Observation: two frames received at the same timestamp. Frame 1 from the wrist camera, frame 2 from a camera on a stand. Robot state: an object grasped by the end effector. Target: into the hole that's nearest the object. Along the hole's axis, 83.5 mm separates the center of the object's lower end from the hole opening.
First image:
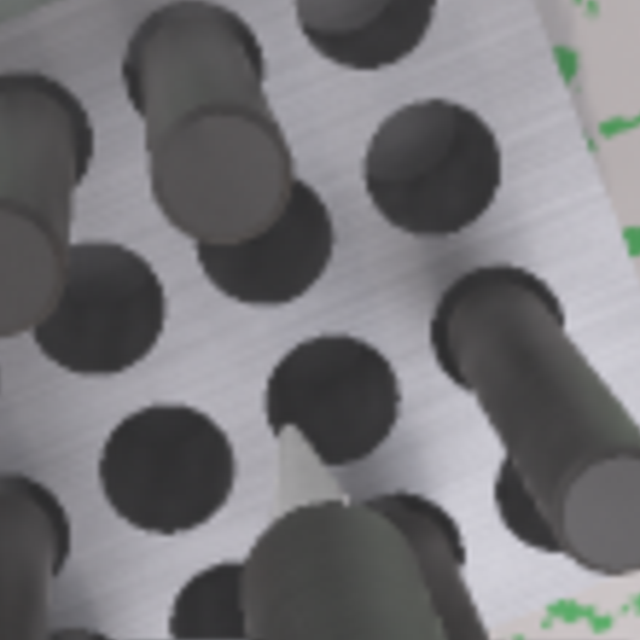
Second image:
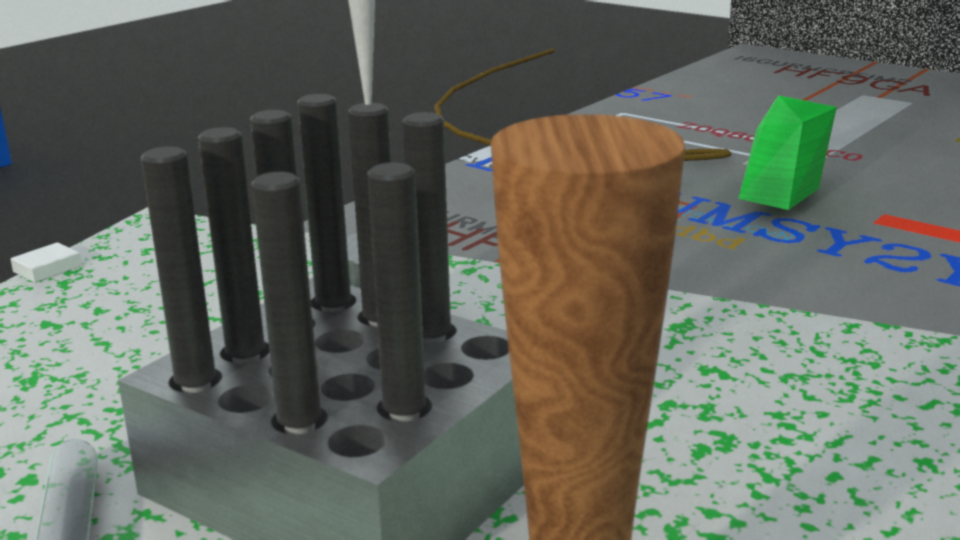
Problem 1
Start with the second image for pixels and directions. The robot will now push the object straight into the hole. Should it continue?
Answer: Yes. It's lined up and straight, so slide it straight in.

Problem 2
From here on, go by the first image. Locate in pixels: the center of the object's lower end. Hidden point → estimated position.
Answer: (289, 435)

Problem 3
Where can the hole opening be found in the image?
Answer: (264, 238)

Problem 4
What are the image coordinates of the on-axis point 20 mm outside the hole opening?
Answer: (275, 272)

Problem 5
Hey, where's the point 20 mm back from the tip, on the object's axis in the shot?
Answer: (307, 503)

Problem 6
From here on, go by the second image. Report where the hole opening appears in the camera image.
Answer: (391, 357)

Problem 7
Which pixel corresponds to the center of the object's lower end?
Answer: (368, 103)

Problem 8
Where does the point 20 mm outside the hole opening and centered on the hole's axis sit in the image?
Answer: (388, 301)

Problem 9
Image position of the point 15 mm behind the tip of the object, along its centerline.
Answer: (365, 52)

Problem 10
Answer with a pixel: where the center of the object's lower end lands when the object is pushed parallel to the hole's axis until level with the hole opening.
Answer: (384, 355)

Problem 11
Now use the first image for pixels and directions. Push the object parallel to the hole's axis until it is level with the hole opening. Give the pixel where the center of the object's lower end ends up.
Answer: (239, 248)
